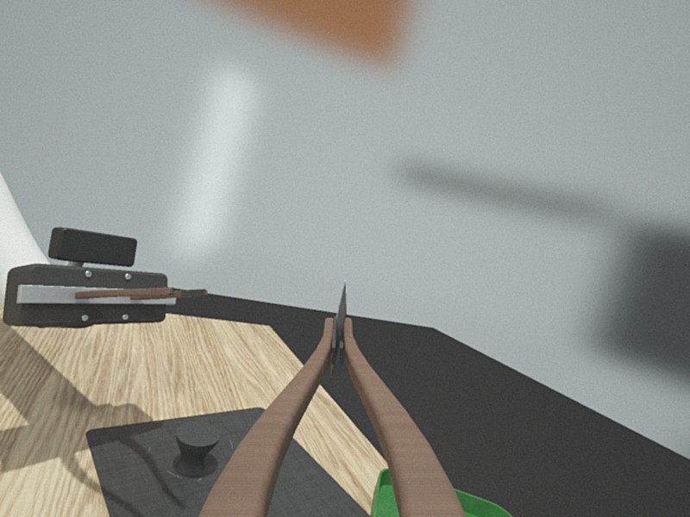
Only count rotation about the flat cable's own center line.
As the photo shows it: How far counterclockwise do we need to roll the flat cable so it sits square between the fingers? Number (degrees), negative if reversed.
12
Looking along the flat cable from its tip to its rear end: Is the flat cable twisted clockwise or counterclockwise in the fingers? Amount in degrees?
12° counterclockwise
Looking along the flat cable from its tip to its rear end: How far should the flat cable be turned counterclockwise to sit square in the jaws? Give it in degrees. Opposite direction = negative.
-12
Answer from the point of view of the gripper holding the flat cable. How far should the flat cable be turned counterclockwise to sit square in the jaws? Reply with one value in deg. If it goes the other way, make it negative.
12
